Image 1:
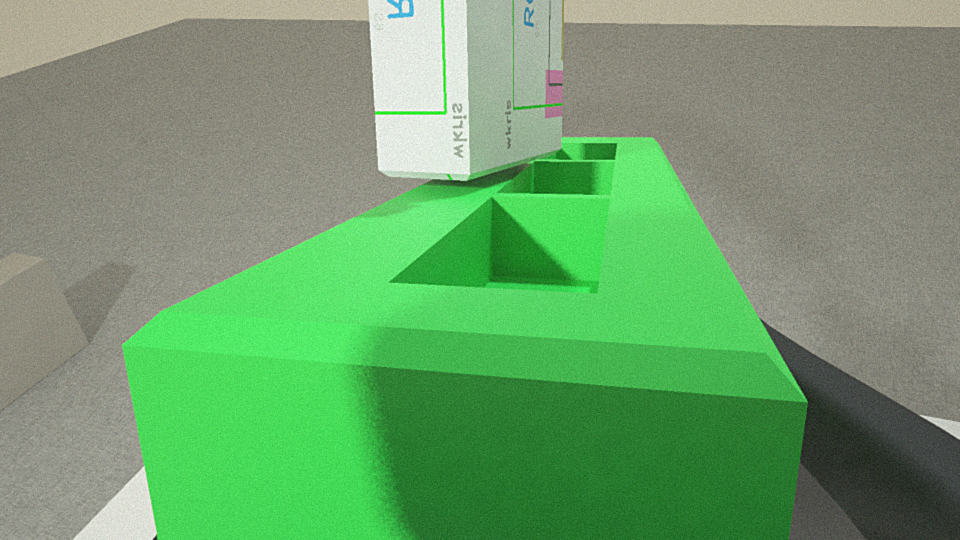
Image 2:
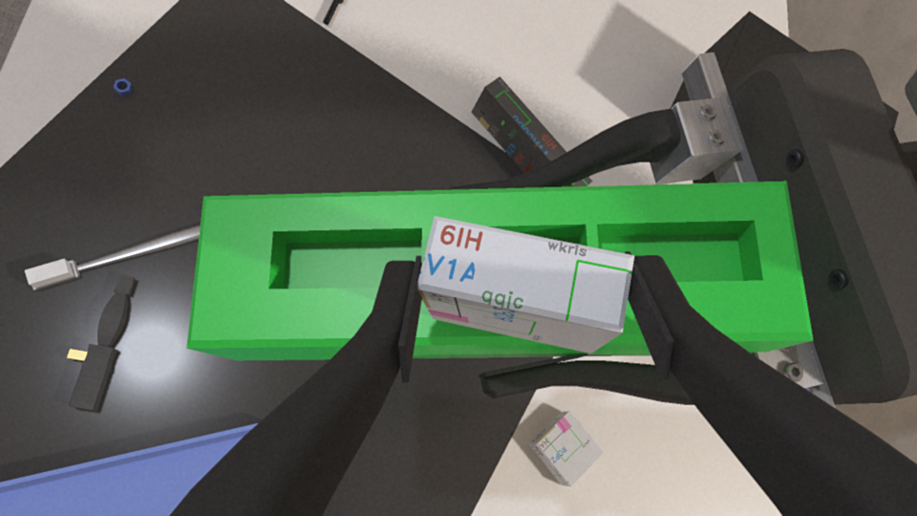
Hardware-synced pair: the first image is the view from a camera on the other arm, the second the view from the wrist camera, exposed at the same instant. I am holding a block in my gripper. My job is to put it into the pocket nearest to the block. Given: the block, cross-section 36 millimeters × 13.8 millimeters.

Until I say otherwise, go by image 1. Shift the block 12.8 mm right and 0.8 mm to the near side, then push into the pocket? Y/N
No. Twist the block 13 deg counterclockwise, as seen from its back end. Then make that move, and guide it straight in.
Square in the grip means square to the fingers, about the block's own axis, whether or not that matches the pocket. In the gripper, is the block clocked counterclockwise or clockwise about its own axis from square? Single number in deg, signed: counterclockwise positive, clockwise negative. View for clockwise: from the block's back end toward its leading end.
-13
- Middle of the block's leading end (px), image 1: (481, 164)
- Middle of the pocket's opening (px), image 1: (565, 174)
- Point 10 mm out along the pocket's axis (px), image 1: (566, 107)
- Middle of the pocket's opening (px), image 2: (509, 255)
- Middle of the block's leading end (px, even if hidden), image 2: (516, 307)
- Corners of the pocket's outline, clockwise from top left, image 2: (432, 227), (585, 224), (589, 283), (432, 286)
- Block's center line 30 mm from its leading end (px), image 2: (524, 276)
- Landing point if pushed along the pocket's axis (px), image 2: (516, 308)
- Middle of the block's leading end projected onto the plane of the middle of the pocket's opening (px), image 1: (482, 174)
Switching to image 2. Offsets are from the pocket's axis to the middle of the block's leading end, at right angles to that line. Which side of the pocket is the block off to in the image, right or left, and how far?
Right, 1.2 mm
